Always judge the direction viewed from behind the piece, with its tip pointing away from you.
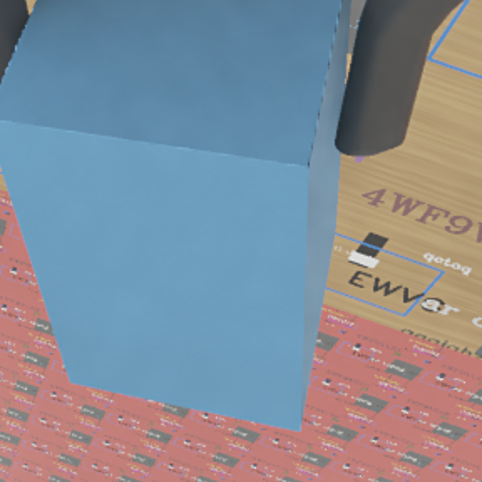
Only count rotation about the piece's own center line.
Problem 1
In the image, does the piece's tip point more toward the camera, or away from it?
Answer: away
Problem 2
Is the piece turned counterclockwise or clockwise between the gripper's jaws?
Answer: clockwise
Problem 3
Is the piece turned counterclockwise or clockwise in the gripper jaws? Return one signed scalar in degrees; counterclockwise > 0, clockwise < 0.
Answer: -16
